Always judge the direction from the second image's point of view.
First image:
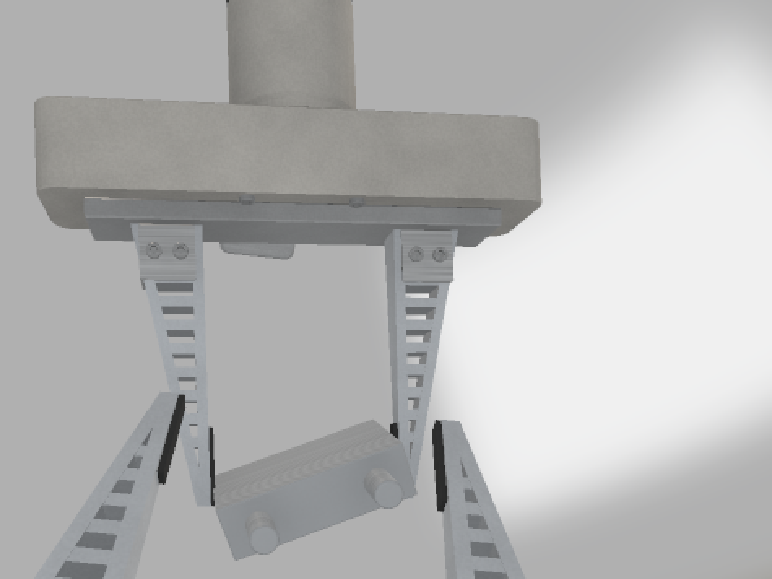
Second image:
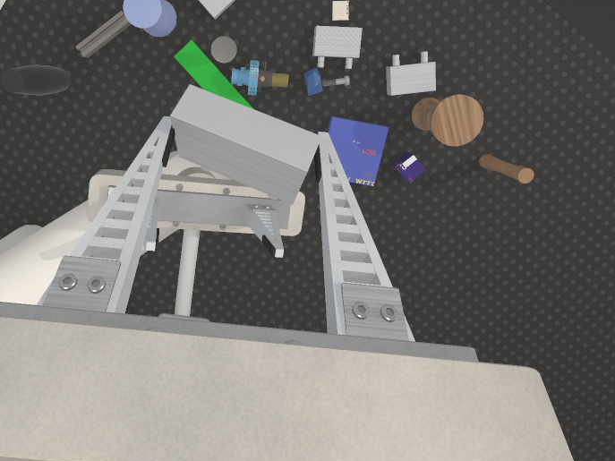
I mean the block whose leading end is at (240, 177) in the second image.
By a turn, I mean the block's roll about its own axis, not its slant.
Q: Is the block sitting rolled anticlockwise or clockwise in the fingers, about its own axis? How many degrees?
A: 18.7° clockwise
